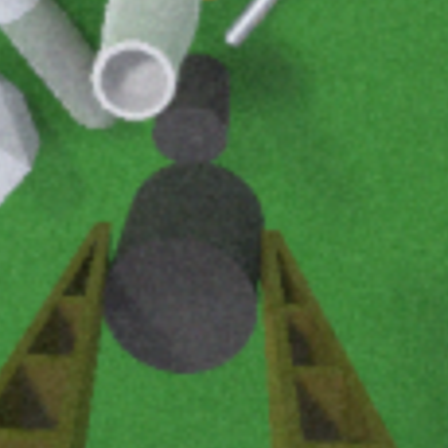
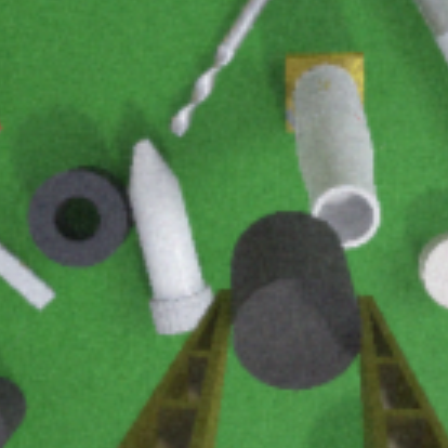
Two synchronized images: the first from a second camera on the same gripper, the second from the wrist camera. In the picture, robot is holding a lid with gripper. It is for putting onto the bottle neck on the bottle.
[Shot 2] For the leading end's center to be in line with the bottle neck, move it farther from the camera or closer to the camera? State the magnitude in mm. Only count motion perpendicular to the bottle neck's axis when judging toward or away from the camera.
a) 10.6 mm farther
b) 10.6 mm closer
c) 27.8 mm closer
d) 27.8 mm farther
a
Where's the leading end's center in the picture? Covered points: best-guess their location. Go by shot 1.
[196, 222]
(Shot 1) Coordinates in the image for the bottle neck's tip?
[133, 81]
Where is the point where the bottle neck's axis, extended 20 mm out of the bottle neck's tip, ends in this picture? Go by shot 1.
[122, 121]
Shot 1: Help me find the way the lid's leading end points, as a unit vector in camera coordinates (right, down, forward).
[0.11, -0.37, 0.92]
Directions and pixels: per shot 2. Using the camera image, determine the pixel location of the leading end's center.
[288, 261]
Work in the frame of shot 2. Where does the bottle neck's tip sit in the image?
[345, 217]
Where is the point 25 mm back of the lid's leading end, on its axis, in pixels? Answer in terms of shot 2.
[296, 329]
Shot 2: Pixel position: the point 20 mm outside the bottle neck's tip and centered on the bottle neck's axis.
[352, 255]
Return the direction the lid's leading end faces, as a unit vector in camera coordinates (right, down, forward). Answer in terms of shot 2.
[-0.05, -0.41, 0.91]
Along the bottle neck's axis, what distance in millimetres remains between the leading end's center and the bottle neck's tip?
40.5 mm
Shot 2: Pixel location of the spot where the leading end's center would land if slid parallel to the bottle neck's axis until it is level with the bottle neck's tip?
[285, 182]
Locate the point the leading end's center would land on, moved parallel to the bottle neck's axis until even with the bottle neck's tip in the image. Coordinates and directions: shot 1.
[206, 126]
